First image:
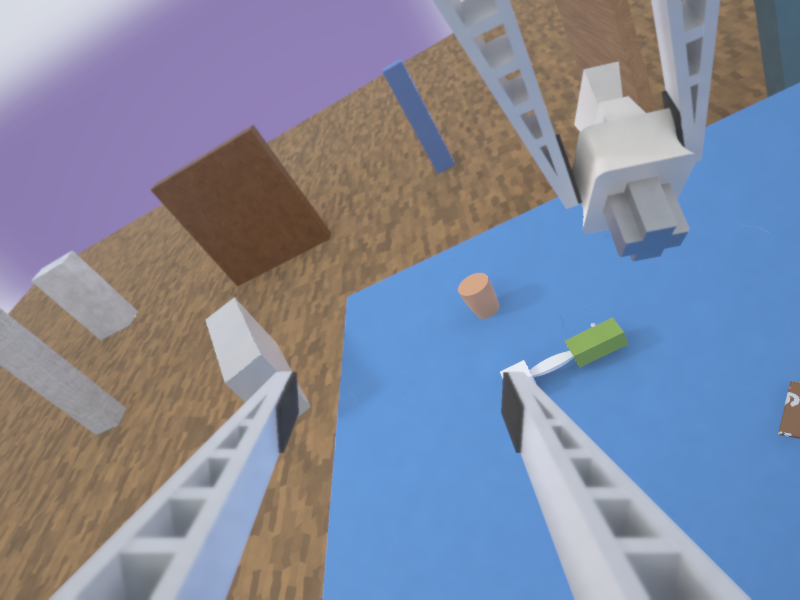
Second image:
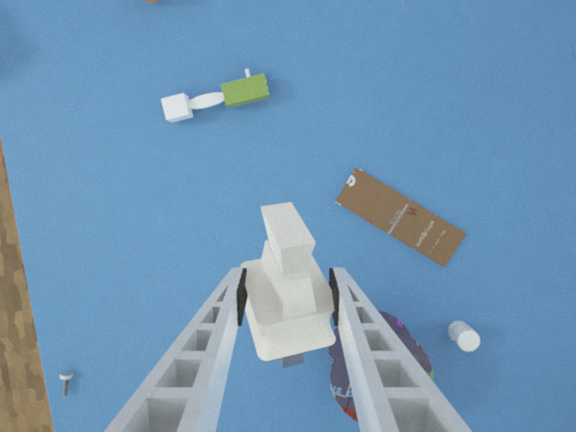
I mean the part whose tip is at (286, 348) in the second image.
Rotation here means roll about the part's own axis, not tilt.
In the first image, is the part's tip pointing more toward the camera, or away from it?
Toward

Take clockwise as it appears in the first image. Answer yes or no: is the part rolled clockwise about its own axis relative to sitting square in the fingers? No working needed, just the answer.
Yes

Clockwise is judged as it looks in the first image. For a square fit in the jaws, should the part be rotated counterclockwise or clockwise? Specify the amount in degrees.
Counterclockwise, 16.5°

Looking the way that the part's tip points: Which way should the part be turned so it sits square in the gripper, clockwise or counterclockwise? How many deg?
Clockwise, 16.5°
